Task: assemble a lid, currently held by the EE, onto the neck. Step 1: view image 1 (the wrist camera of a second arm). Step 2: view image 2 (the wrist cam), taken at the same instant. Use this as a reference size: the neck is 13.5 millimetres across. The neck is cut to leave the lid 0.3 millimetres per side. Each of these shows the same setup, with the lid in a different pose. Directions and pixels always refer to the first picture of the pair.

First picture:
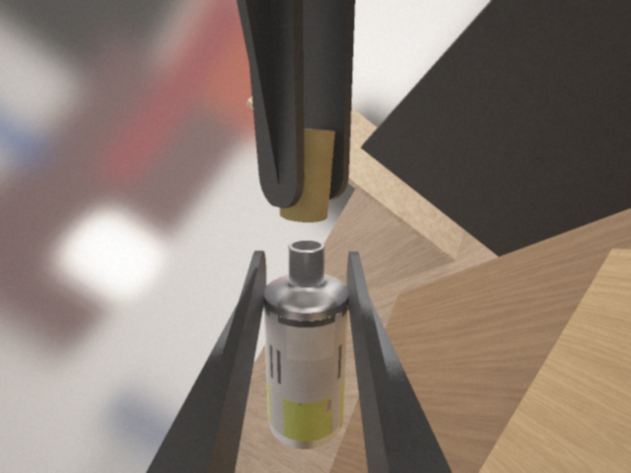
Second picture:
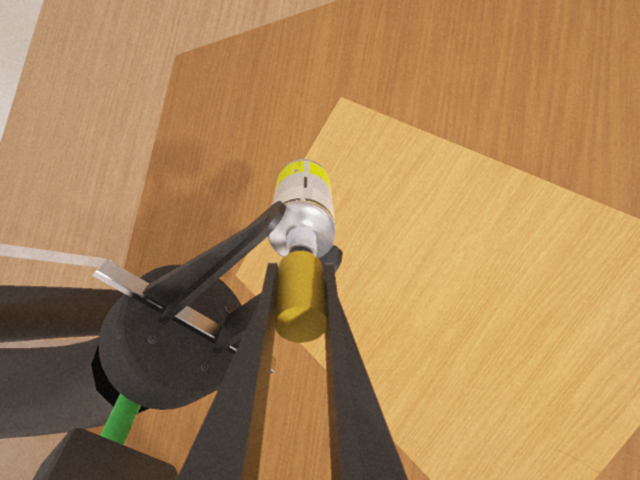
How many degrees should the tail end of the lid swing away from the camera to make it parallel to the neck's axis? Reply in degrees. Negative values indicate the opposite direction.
0

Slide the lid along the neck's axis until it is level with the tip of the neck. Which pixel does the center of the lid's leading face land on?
(303, 243)

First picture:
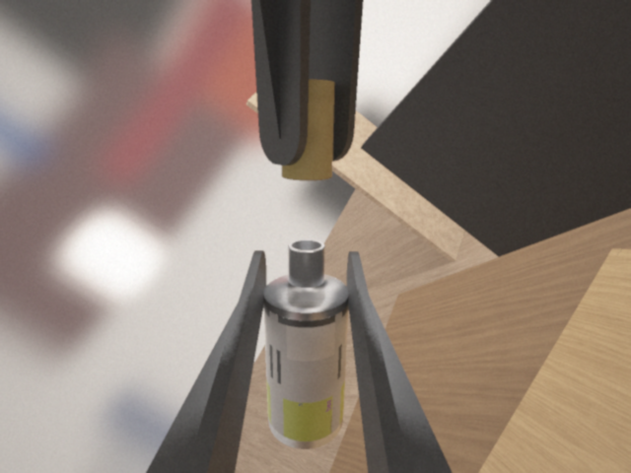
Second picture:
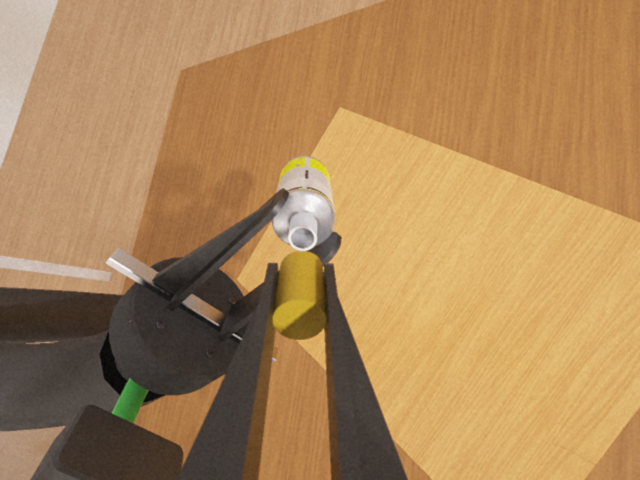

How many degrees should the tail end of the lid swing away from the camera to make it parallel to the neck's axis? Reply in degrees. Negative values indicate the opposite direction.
0

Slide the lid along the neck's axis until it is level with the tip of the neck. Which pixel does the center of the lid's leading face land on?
(306, 245)
